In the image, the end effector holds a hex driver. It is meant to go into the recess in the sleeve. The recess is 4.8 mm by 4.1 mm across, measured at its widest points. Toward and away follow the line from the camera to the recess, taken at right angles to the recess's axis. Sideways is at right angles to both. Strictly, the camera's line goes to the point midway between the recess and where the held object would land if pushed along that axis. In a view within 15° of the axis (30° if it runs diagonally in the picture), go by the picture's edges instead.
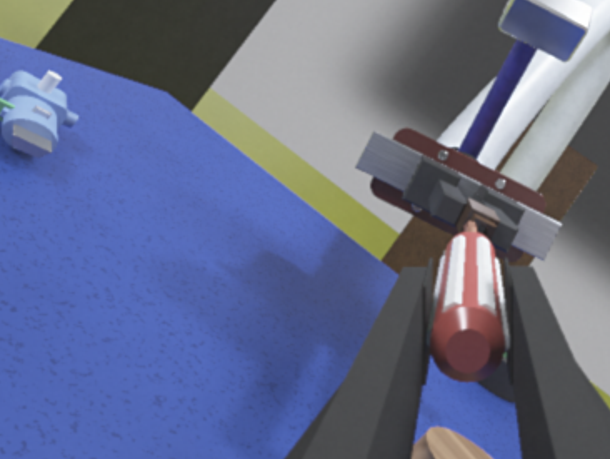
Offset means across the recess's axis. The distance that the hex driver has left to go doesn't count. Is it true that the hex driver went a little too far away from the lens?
No

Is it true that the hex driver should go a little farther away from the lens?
Yes

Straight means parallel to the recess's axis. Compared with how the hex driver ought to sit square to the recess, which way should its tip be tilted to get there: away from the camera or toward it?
Toward it

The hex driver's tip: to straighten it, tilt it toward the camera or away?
Toward, by 5°.

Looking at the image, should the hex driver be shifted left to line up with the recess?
No

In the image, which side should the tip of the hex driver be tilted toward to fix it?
Left

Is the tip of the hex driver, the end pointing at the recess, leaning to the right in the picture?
Yes

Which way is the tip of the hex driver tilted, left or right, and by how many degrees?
Right, 4 degrees
